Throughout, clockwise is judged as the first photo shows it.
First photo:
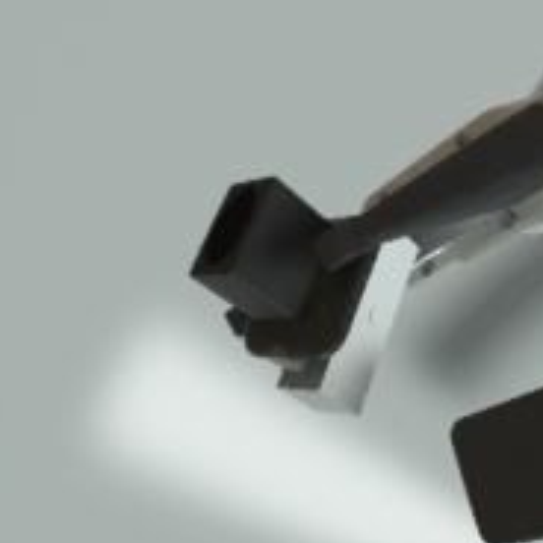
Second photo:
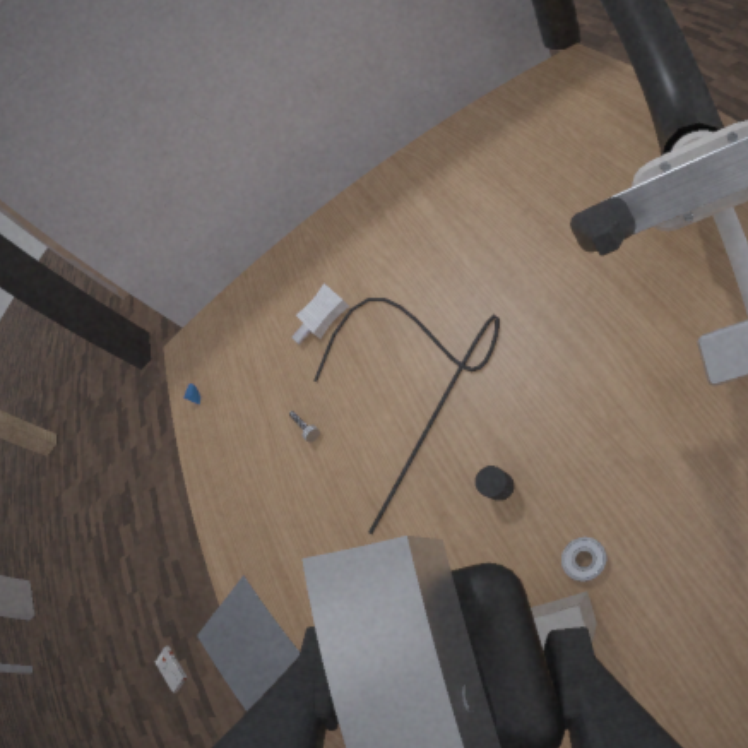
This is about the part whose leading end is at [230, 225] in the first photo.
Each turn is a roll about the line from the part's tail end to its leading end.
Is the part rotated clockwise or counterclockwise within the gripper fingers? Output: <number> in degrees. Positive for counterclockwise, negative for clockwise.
-15

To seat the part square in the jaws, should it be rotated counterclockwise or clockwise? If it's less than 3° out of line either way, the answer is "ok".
counterclockwise
